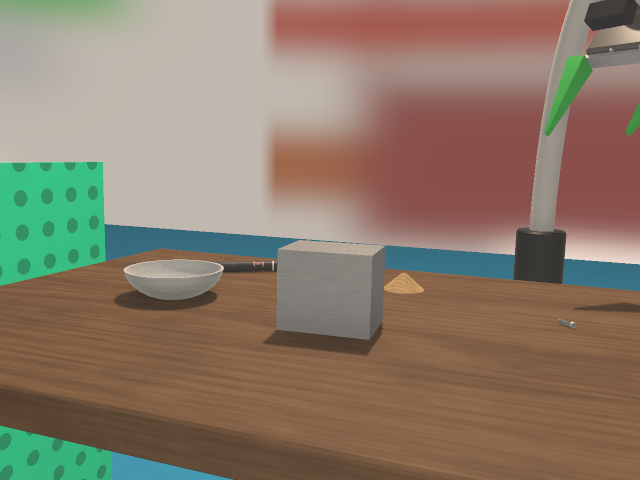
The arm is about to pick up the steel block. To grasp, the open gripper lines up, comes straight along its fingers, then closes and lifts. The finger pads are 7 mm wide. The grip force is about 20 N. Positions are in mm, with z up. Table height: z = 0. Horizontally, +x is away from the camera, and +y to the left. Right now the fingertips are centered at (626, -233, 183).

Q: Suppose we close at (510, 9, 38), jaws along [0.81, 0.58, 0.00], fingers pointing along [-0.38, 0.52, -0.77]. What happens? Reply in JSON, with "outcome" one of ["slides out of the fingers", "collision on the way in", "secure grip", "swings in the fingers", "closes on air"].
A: {"outcome": "slides out of the fingers"}
